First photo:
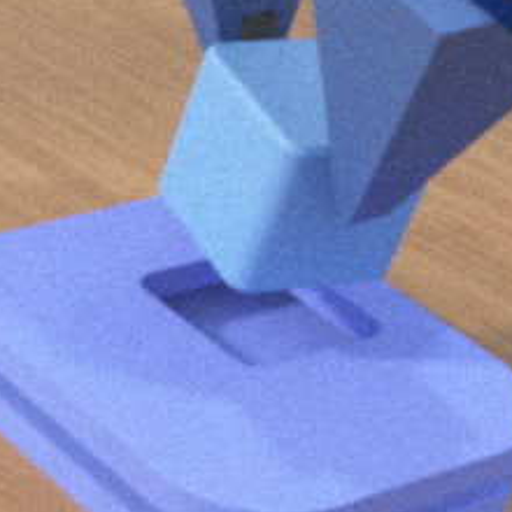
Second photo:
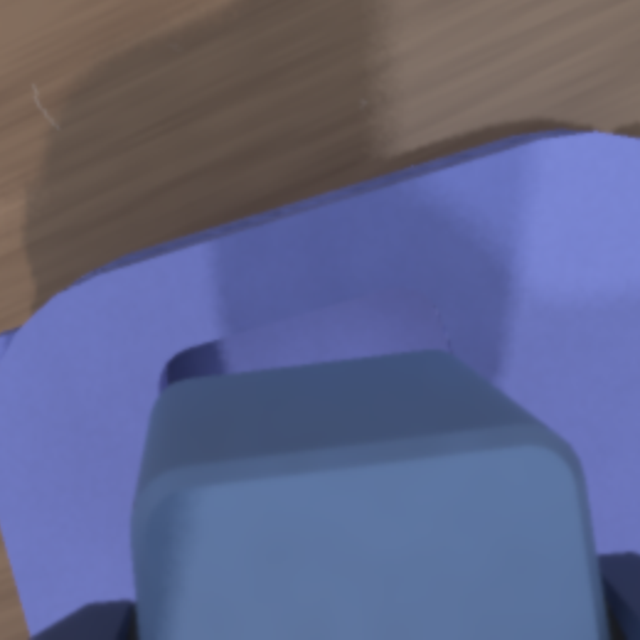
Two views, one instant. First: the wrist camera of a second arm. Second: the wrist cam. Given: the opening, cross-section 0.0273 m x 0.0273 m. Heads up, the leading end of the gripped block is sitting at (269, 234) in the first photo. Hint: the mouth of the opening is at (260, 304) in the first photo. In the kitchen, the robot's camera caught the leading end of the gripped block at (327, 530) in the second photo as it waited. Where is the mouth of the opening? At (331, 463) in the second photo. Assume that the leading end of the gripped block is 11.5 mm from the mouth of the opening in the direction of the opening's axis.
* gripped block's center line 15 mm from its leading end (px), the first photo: (304, 146)
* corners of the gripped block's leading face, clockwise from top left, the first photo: (156, 189), (300, 178), (384, 280), (235, 294)
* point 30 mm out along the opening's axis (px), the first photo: (310, 118)
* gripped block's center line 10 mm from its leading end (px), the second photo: (346, 584)
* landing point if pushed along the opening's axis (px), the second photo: (326, 477)
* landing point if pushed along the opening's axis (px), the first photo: (251, 302)
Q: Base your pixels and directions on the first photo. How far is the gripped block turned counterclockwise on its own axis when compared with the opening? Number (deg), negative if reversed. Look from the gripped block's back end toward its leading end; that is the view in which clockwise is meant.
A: -11
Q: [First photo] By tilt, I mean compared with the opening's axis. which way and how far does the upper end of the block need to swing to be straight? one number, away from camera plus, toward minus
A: +5°
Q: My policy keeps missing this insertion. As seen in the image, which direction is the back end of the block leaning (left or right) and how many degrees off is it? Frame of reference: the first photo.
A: Right, 6 degrees
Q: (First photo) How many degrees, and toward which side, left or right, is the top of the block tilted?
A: 6 degrees, right
